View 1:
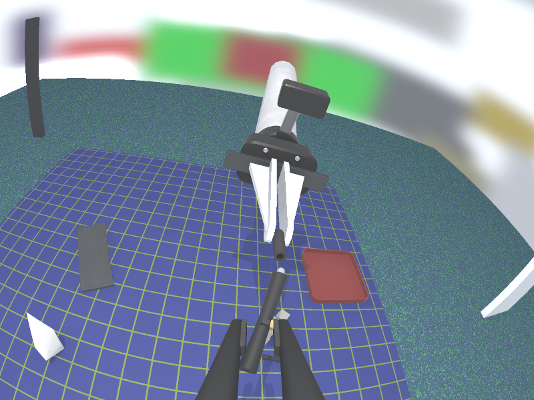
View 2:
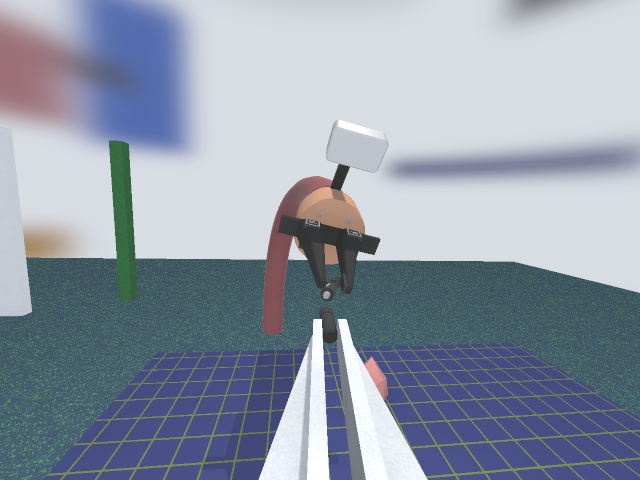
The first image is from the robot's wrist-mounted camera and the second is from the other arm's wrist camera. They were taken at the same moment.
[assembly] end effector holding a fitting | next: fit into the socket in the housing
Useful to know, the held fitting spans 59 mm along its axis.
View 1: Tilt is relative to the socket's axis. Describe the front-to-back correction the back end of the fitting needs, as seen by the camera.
Leaning toward the camera
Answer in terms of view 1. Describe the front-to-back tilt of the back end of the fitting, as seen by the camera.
Leaning away from the camera
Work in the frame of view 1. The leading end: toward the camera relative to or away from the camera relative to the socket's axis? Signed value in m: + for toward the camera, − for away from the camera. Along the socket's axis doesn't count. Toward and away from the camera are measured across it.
0.004
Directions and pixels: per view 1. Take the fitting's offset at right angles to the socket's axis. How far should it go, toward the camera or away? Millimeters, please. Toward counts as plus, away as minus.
-4 mm
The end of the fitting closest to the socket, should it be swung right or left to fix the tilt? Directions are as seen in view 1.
It should be swung left.
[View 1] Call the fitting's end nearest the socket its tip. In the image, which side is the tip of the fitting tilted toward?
Right
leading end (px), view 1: [281, 269]
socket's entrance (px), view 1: [280, 256]
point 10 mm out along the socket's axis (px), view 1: [281, 268]
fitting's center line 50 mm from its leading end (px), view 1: [253, 353]
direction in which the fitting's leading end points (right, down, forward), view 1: [0.30, -0.60, 0.74]
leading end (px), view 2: [325, 296]
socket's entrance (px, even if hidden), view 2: [326, 312]
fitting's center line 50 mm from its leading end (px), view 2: [335, 283]
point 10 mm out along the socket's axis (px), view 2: [324, 304]
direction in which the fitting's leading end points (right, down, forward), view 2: [-0.20, -0.01, -0.98]
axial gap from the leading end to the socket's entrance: 0.015 m
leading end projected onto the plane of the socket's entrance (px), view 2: [327, 307]
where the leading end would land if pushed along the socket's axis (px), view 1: [279, 252]
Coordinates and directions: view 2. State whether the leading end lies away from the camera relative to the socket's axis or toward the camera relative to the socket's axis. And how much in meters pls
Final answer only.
toward, 0.003 m
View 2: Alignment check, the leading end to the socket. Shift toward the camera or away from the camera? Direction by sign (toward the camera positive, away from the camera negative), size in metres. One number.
-0.003
